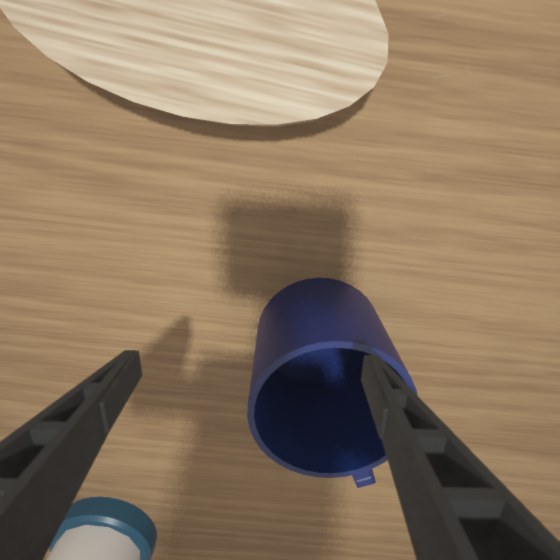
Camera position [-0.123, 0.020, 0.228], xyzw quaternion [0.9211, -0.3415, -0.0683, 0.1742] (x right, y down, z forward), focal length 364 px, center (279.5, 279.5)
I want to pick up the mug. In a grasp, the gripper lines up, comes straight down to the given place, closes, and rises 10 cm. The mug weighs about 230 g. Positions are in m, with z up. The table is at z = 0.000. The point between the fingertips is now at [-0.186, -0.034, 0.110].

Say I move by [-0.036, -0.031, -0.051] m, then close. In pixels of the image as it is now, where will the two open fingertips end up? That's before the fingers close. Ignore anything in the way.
[173, 381] and [324, 384]

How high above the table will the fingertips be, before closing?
0.059 m

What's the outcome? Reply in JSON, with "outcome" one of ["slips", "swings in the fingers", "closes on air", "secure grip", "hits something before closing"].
{"outcome": "secure grip"}
